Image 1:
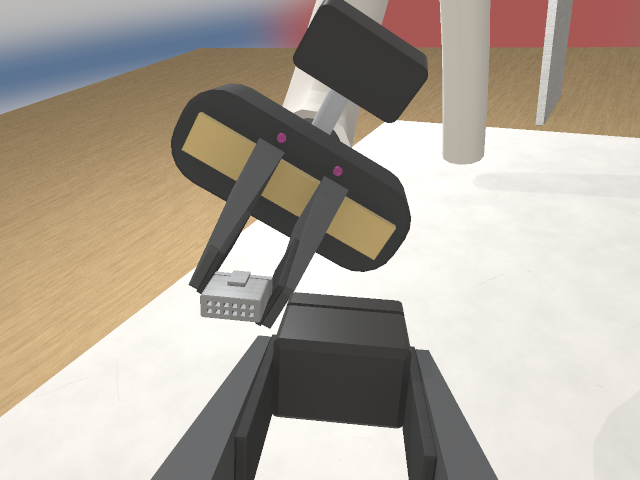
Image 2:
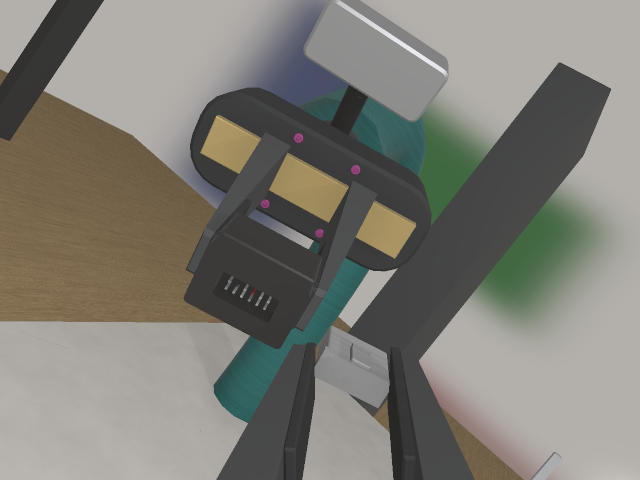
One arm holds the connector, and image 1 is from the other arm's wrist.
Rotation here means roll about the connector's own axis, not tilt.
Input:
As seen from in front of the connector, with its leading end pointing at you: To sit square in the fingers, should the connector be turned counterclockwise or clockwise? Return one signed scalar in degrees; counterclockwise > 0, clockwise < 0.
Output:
-26
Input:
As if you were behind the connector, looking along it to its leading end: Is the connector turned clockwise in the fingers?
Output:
Yes
